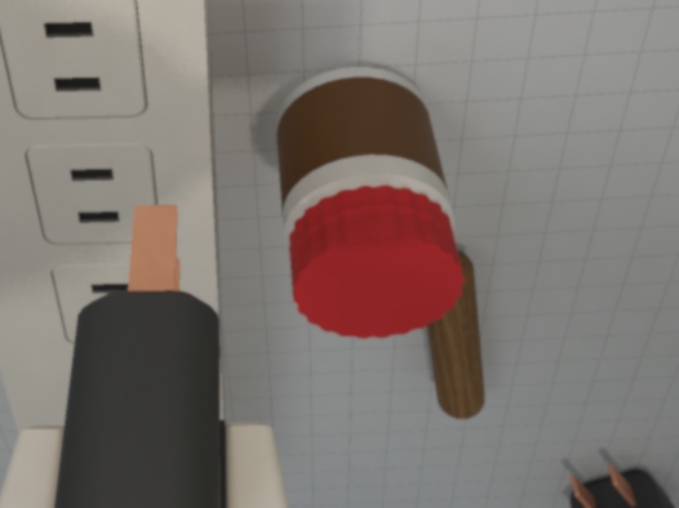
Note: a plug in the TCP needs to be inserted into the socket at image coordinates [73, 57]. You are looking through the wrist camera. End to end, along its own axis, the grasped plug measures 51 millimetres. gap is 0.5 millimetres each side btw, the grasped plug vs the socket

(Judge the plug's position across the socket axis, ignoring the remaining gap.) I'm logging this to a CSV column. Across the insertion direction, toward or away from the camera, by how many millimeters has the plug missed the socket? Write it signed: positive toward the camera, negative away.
-4.2
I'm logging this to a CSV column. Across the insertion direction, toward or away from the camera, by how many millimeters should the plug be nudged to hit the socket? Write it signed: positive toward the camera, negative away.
4.2
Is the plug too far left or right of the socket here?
right
